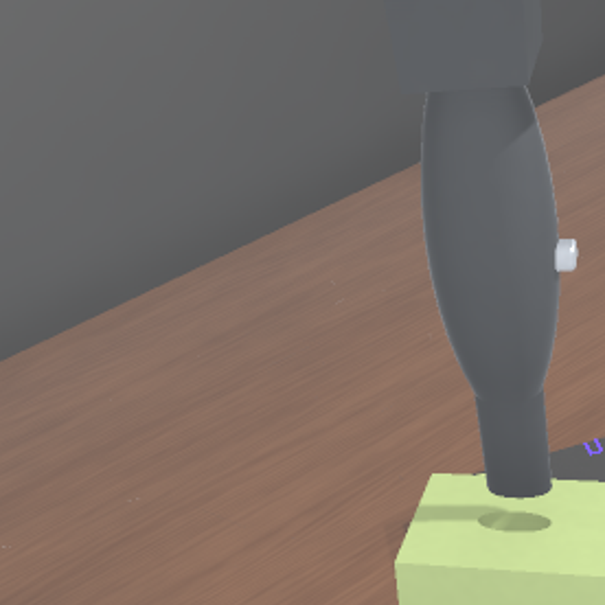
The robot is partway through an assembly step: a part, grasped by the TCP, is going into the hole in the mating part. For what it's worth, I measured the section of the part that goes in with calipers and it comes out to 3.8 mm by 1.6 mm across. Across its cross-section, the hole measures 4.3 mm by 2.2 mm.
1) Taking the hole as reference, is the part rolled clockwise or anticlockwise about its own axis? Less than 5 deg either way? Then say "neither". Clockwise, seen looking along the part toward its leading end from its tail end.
neither

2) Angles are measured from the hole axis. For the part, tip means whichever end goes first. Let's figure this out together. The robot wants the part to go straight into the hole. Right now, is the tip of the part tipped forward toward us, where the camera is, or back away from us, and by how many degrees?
Back away from us, 9 degrees.

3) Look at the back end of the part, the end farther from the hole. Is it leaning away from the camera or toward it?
Toward it

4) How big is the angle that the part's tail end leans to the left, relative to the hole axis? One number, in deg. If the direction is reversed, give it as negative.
+4

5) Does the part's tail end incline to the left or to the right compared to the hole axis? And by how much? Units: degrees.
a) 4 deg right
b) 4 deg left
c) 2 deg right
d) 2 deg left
b

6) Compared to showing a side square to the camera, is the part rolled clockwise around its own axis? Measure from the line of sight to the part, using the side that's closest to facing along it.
Yes
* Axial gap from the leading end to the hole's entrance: 1.6 mm
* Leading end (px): (519, 489)

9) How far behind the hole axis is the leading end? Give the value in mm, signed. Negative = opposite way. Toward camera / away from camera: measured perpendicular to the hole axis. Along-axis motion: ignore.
+0.8

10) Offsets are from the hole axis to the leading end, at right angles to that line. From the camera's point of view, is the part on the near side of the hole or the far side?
The far side.
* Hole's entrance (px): (514, 521)
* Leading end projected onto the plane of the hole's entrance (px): (520, 514)
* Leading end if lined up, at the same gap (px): (514, 496)
